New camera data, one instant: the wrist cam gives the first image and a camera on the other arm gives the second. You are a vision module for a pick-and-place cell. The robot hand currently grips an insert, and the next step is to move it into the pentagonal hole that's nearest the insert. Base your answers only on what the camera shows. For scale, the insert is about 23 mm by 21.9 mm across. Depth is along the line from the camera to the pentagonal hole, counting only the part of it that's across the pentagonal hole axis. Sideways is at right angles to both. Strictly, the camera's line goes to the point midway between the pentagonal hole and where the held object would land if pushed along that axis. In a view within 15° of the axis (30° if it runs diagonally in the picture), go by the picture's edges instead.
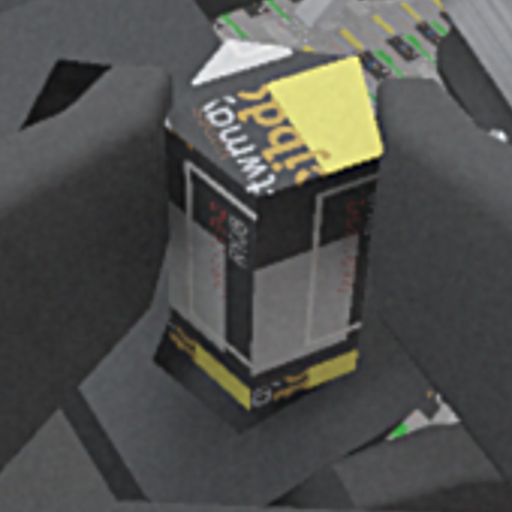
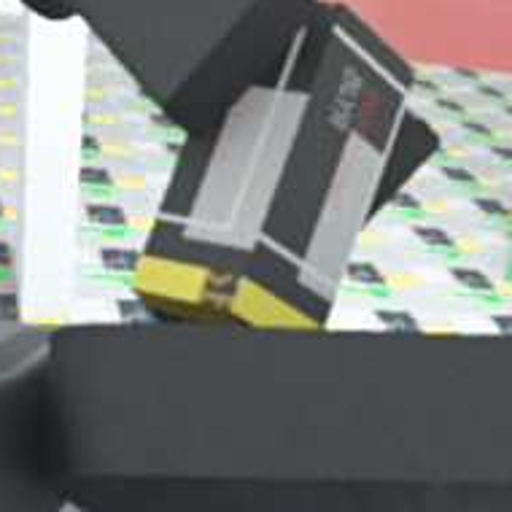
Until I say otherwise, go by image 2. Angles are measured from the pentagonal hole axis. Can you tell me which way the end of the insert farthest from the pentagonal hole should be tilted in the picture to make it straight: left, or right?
Left
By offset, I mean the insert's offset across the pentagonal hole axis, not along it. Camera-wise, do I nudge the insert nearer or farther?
farther
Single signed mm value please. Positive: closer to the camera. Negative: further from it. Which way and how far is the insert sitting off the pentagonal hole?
2
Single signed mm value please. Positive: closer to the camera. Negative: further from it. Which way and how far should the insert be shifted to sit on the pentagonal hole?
-2
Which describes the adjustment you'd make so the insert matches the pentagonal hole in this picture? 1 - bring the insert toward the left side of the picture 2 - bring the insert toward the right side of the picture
2
